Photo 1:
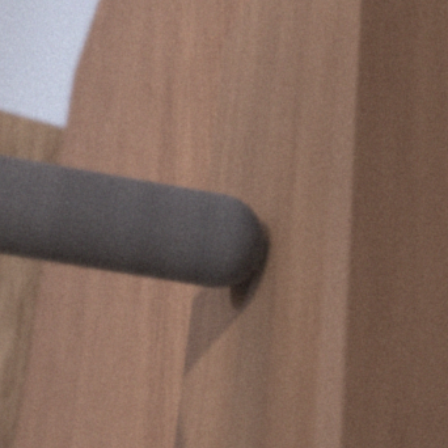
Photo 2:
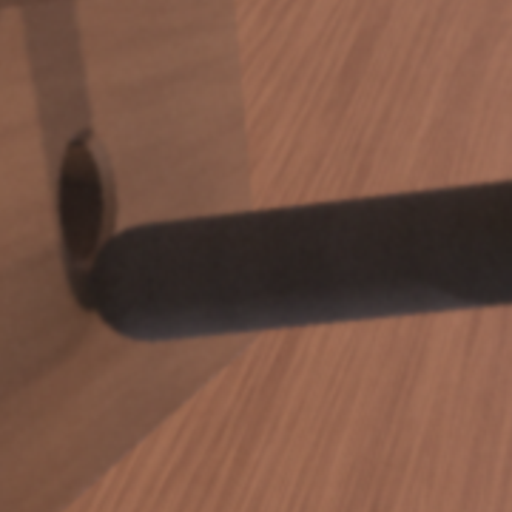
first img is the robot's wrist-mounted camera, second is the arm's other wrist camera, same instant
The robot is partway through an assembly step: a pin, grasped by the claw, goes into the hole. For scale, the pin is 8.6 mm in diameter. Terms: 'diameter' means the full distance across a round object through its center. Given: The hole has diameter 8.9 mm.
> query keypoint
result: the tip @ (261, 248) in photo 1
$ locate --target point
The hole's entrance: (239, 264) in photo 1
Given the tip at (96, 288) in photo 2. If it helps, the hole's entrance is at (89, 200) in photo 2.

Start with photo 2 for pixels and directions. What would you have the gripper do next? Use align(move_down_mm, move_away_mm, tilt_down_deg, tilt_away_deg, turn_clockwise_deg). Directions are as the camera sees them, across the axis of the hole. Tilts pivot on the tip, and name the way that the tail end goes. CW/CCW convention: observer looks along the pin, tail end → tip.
align(-6.3, -0.4, 4, 4, 0)
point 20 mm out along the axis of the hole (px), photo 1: (39, 214)
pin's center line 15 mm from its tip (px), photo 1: (99, 221)
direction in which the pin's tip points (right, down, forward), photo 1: [0.98, 0.17, 0.15]
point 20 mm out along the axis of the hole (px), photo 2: (359, 191)
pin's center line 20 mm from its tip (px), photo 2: (359, 259)
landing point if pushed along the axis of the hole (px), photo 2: (93, 288)
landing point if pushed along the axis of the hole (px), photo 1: (263, 248)
